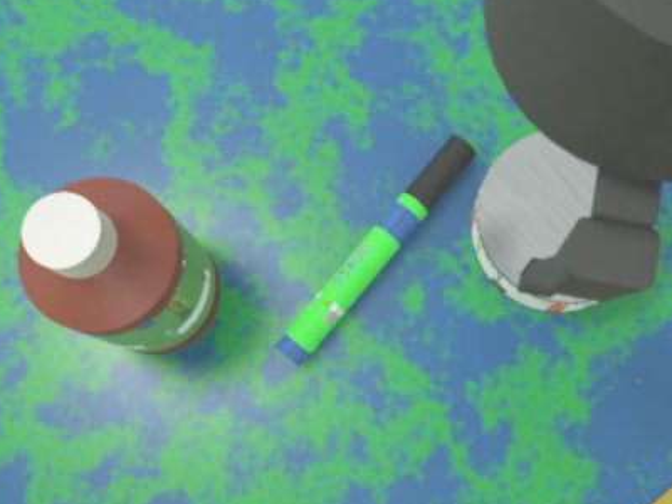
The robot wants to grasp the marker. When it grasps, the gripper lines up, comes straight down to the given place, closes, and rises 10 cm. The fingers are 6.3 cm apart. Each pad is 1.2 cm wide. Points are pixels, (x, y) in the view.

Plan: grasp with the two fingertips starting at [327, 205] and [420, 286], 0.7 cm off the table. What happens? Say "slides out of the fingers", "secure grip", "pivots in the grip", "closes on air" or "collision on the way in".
secure grip
